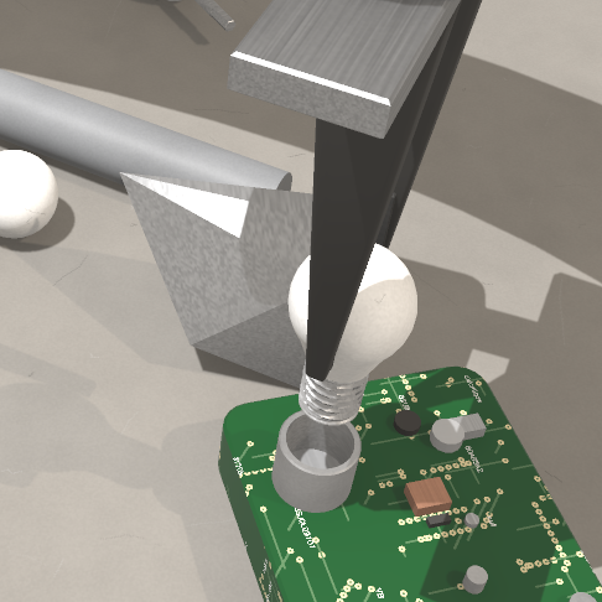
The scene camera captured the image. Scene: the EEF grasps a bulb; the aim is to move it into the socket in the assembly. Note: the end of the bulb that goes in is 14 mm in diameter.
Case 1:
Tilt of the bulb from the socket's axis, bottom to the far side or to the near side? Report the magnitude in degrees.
5 degrees to the near side
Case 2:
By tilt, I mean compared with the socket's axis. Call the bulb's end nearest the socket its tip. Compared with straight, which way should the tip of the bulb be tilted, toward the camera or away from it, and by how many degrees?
Away from the camera, 5°
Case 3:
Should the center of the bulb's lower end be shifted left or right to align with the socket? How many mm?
0.0 mm
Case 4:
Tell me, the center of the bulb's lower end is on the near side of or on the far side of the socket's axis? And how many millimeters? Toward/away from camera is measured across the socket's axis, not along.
0.2 mm to the far side
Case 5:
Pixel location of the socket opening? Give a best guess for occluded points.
[320, 440]
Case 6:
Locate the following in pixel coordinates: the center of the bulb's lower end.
[328, 403]
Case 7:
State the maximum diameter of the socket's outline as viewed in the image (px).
69
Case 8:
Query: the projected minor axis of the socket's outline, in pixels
54
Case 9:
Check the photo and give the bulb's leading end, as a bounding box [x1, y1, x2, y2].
[298, 381, 359, 426]
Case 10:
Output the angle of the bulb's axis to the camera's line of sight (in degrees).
44
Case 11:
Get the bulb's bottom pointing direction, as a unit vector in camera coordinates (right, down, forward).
[-0.08, 0.76, 0.64]
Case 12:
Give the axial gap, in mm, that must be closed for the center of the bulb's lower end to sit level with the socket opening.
13.2 mm
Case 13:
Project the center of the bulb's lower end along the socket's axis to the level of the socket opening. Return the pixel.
[320, 439]
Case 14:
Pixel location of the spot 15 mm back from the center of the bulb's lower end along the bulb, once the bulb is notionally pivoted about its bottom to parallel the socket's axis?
[338, 359]
